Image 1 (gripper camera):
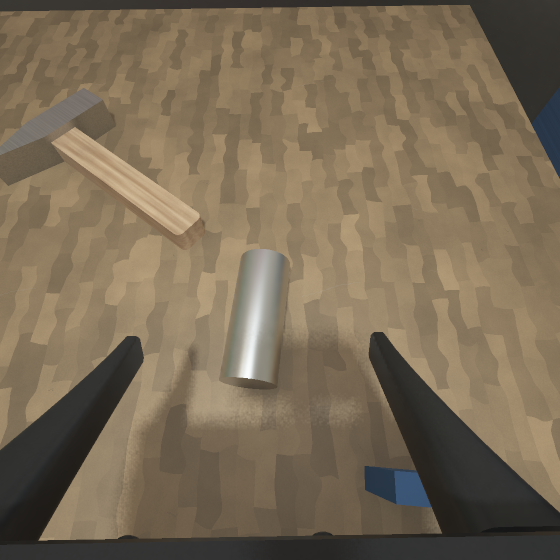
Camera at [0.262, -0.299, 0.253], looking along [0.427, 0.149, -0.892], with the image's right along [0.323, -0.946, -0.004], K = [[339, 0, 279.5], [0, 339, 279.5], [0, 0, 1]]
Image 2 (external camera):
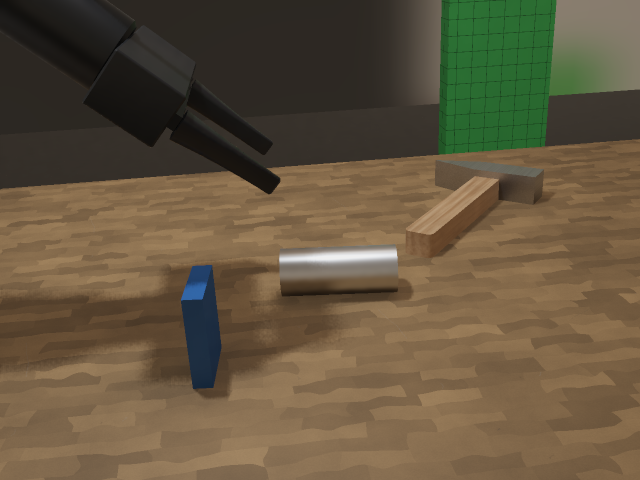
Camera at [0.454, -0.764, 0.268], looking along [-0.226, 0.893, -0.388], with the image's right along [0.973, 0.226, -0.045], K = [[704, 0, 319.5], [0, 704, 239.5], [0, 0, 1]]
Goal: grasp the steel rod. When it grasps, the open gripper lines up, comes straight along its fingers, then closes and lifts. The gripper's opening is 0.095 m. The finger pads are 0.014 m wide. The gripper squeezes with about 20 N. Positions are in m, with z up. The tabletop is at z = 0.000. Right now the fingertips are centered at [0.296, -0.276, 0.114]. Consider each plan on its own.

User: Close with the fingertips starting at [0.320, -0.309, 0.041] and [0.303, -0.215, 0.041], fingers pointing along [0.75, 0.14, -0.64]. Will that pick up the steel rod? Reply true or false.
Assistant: false

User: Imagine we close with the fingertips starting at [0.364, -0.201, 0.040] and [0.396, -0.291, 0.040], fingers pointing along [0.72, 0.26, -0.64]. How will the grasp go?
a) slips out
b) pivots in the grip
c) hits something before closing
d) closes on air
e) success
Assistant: a

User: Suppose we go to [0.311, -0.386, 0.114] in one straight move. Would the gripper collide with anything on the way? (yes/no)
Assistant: no

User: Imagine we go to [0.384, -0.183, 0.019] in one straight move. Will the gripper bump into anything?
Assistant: Yes

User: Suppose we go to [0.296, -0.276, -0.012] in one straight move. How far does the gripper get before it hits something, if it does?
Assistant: About 0.081 m
